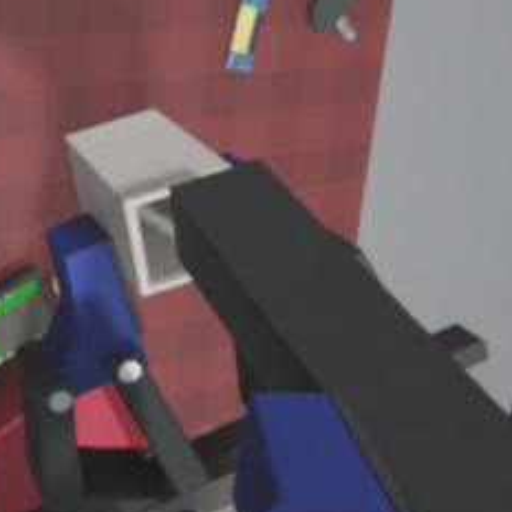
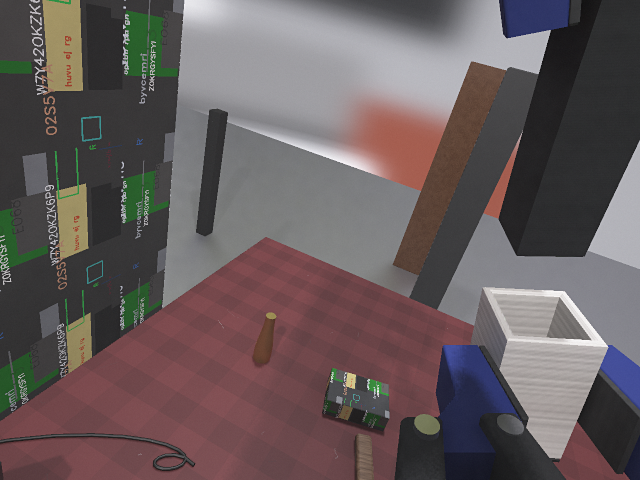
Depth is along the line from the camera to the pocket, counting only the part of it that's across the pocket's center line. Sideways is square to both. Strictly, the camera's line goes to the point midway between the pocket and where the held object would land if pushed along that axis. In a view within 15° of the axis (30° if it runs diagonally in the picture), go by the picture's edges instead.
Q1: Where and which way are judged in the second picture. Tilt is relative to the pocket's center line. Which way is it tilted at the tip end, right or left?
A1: left
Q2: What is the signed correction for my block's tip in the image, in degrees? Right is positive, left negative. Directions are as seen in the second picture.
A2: 4°
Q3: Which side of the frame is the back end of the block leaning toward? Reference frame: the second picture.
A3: Right
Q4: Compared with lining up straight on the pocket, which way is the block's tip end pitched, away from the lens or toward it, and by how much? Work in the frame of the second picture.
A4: Away from the lens, 10°
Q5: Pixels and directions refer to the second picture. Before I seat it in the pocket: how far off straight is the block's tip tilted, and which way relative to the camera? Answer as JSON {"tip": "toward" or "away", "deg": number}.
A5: {"tip": "away", "deg": 10}
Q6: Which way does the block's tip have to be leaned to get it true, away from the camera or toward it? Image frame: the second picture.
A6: Toward
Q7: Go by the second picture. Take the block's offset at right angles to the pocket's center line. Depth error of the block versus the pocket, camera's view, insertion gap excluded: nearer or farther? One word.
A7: farther
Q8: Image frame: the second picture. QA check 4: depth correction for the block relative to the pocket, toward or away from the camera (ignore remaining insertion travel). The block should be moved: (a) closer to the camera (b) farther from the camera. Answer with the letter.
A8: a
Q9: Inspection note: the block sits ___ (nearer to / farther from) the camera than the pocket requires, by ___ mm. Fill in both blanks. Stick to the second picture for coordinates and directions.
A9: Farther from, 10.4 mm
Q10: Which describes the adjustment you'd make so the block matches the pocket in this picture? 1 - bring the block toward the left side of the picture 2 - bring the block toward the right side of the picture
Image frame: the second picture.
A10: 2
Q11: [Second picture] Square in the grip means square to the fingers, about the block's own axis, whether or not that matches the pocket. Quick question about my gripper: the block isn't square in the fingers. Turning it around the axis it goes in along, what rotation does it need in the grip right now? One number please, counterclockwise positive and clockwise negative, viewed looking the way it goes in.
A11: -13°
